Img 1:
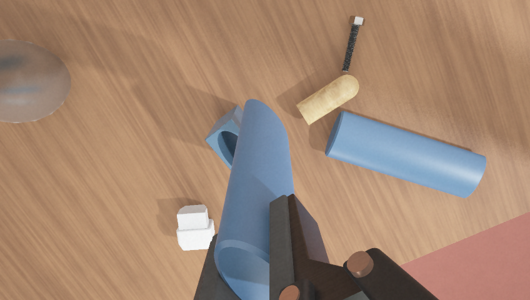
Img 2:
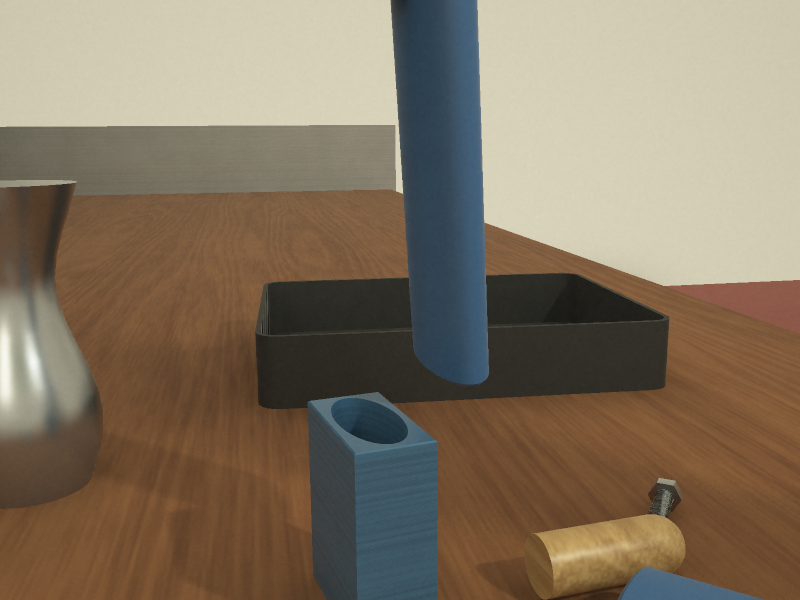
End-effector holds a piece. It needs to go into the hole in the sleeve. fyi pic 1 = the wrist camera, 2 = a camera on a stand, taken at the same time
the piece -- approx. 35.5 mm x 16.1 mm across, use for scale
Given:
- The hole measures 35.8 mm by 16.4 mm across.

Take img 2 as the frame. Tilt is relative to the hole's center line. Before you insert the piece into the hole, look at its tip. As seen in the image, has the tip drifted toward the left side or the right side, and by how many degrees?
The right side, 3 degrees
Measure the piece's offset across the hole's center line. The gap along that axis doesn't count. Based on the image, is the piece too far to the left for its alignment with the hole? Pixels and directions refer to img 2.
No
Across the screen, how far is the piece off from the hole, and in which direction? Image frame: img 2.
21.5 mm to the right
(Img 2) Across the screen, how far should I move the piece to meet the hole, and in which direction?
21.5 mm to the left
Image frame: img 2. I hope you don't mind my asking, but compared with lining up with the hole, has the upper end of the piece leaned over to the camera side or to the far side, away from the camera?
Camera side
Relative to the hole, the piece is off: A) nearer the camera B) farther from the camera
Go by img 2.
B
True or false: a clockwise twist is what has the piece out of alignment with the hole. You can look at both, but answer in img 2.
True
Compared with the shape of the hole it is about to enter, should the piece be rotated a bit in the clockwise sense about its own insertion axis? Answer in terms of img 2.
No
